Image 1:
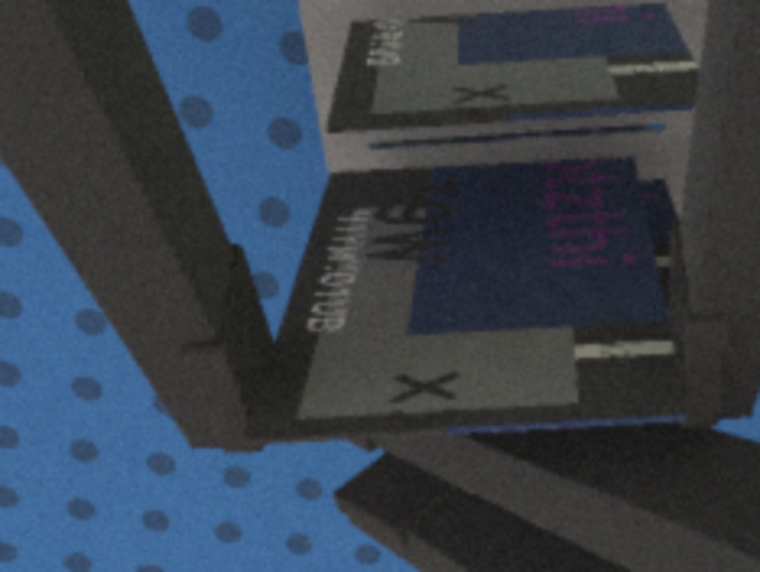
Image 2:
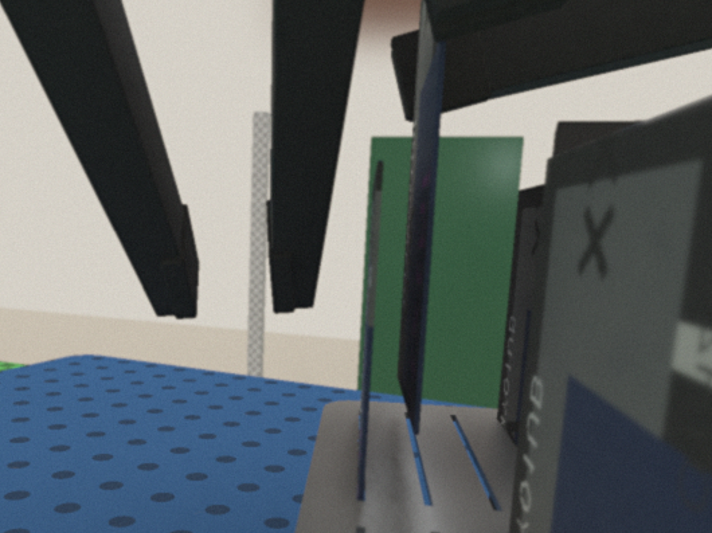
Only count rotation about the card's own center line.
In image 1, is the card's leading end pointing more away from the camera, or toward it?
away

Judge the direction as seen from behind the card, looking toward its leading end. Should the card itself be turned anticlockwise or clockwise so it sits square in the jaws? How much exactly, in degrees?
0°

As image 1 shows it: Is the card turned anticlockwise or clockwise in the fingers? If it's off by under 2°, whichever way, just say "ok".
ok

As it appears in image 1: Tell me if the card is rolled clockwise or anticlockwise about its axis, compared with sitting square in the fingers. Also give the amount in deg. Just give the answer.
0°
